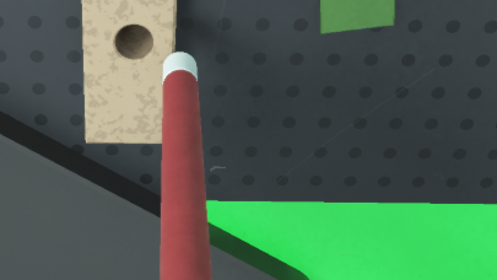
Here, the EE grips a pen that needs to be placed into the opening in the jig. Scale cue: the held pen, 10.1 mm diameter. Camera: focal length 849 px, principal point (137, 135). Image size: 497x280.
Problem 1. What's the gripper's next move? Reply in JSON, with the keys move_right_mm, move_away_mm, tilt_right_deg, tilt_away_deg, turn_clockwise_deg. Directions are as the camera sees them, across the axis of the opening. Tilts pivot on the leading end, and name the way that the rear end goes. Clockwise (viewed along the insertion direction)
{"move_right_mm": -13.6, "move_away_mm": -6.3, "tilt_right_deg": 1, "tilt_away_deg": 4, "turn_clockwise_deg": 0}
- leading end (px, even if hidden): (179, 66)
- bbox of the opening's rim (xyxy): [115, 25, 153, 60]
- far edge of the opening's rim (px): (134, 60)
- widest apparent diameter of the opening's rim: 39 px
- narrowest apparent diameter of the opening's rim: 35 px
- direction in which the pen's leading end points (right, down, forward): [0.03, -0.47, 0.88]
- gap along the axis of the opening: 4 mm
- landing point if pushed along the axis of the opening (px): (179, 60)
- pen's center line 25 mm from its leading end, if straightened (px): (182, 108)
